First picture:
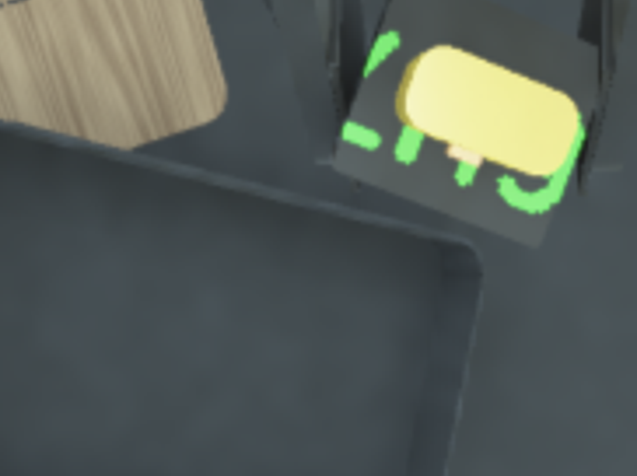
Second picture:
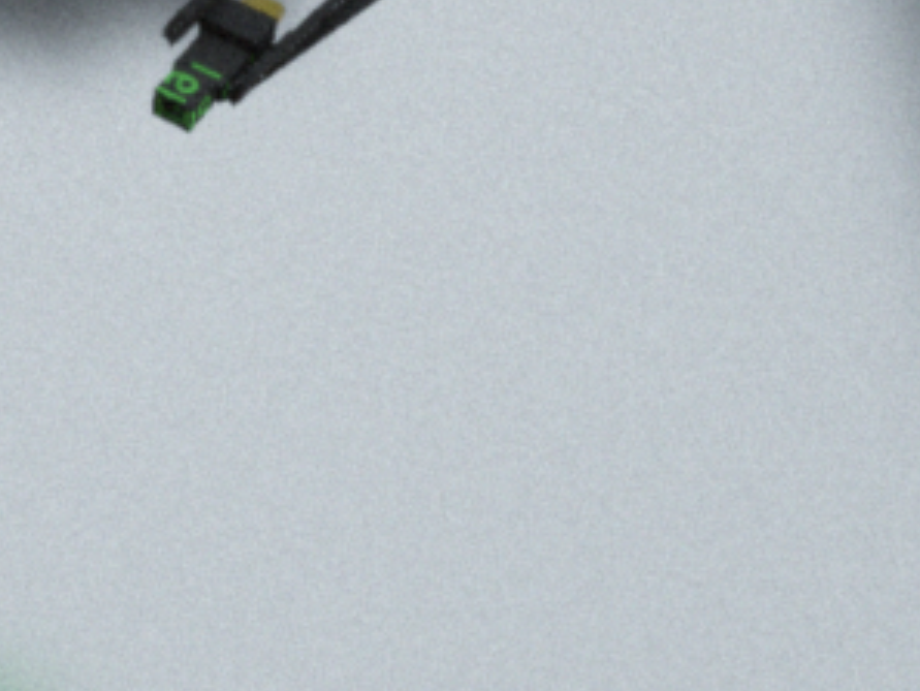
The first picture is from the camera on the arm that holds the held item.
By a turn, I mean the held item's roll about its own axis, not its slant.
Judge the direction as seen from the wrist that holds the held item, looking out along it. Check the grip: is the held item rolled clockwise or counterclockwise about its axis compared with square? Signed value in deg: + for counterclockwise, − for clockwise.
-20

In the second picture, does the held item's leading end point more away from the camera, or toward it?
toward

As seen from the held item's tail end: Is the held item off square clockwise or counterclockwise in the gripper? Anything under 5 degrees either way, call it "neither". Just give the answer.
clockwise

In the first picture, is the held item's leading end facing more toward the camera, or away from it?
away
